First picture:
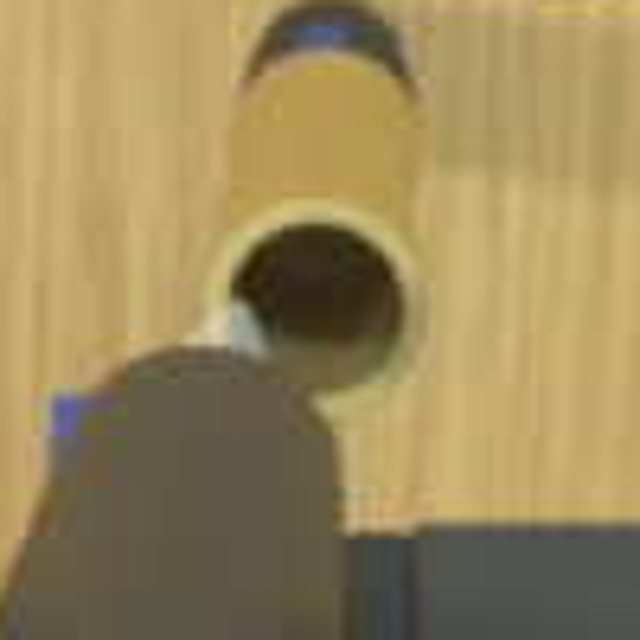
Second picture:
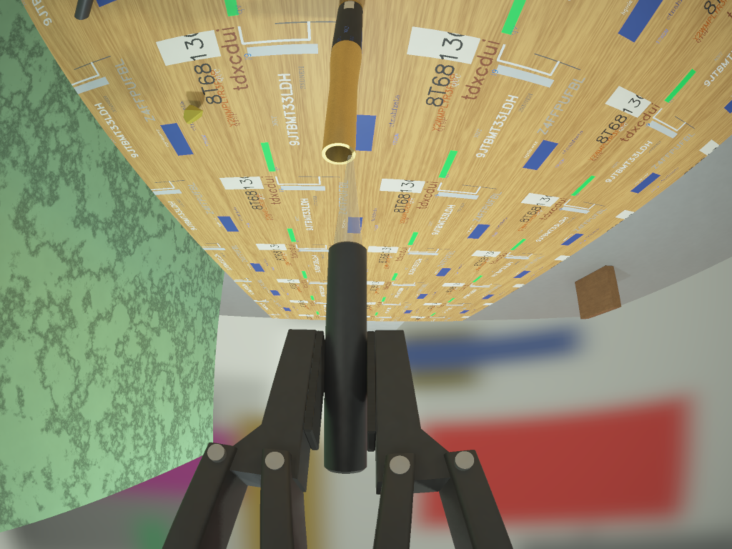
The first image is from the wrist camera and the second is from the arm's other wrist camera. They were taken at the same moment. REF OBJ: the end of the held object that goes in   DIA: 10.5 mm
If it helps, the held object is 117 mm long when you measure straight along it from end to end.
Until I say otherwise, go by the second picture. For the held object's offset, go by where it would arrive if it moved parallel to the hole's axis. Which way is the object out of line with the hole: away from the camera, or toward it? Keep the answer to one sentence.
It is out of line toward the camera.
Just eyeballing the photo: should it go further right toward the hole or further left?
It should go further left.
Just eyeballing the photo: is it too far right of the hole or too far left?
It's too far right.
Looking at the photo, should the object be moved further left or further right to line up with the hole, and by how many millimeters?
Further left, 5.0 mm
